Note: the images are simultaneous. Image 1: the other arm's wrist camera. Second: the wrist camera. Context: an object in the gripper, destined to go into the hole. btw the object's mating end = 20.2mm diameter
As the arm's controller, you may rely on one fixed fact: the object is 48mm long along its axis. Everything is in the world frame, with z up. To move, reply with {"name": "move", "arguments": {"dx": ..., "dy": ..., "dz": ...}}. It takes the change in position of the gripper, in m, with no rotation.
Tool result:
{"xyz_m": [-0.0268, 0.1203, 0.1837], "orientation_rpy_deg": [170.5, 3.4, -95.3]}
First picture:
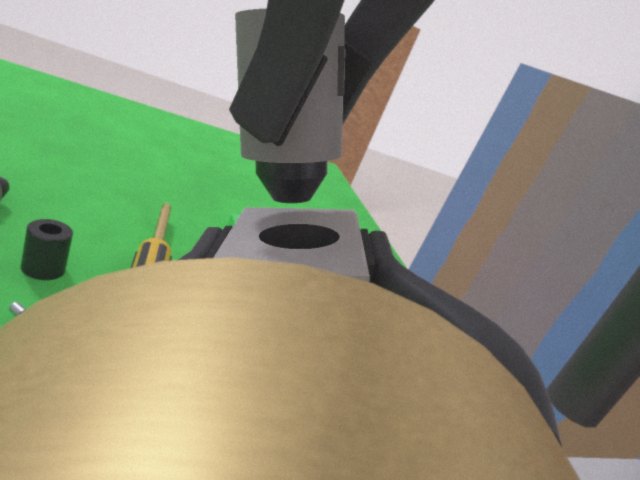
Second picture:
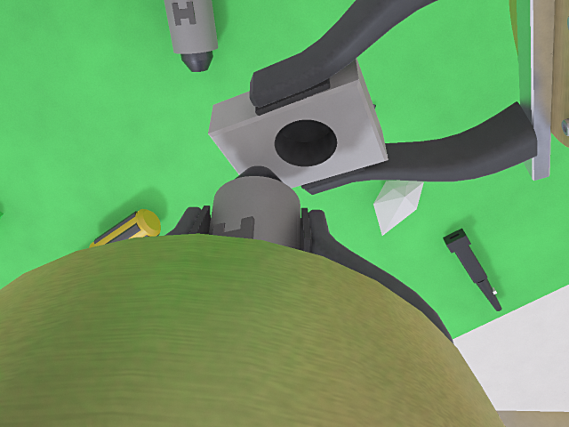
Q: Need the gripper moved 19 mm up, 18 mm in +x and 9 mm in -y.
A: {"name": "move", "arguments": {"dx": 0.0180, "dy": -0.0090, "dz": 0.0190}}
